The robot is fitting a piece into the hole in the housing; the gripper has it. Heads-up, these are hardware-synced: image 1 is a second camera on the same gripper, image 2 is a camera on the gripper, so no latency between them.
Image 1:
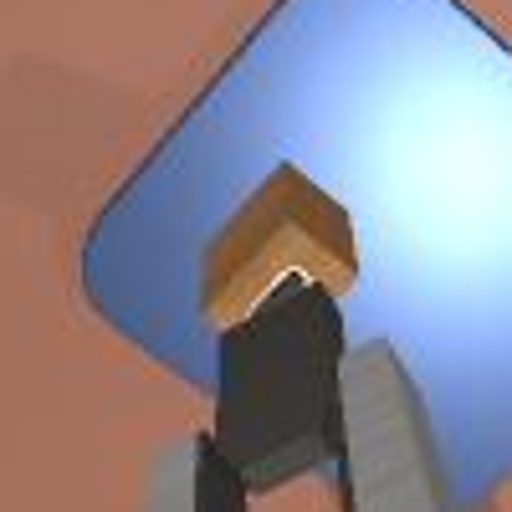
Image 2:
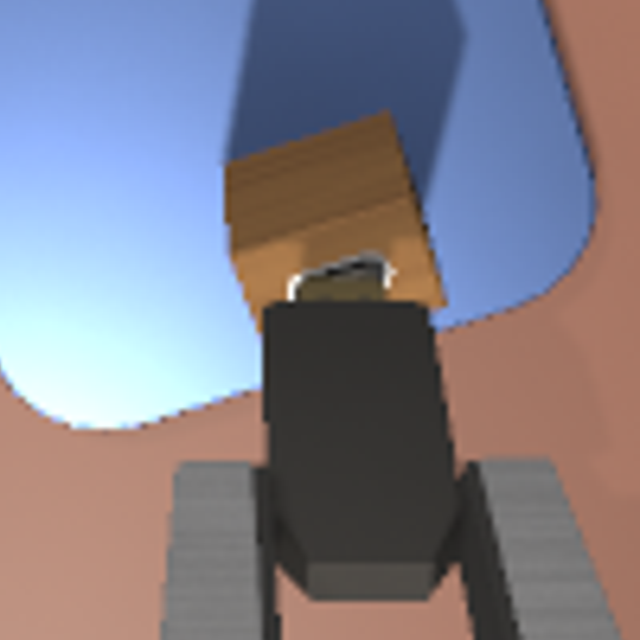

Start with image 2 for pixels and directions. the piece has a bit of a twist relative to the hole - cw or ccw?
cw
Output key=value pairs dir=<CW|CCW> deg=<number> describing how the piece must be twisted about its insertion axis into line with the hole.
dir=CCW deg=19
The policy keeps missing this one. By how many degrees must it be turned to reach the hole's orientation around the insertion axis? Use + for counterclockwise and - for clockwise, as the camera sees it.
19°
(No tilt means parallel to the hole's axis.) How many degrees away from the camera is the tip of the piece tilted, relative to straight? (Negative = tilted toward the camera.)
-3°
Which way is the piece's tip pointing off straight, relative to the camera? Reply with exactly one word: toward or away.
toward
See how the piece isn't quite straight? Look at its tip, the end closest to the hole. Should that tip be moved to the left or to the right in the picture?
Left
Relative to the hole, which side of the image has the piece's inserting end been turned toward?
Right
